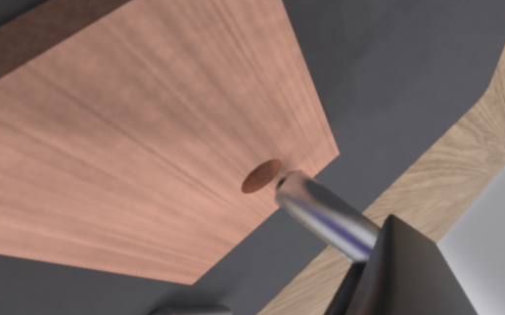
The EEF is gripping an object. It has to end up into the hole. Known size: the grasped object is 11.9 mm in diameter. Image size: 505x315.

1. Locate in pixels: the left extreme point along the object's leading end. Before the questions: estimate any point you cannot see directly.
[274, 193]

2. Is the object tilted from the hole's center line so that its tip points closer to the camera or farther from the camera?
Closer

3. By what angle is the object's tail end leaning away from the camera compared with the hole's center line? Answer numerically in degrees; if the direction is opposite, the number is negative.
+5

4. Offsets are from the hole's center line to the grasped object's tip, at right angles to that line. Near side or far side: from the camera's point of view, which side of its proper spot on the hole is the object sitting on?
Far side

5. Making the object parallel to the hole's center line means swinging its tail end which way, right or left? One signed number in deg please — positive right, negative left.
-10

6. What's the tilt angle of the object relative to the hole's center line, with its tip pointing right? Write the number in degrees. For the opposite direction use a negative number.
-10

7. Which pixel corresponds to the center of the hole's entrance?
[262, 176]

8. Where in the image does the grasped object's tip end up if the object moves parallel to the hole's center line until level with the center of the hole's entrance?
[278, 176]

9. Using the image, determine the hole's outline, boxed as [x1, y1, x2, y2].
[241, 158, 281, 193]

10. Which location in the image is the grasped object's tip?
[283, 182]

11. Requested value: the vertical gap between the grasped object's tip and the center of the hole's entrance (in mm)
2.5

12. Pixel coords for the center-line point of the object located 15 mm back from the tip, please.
[324, 213]

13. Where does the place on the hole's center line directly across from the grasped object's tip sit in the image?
[267, 182]

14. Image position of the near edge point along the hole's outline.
[254, 168]
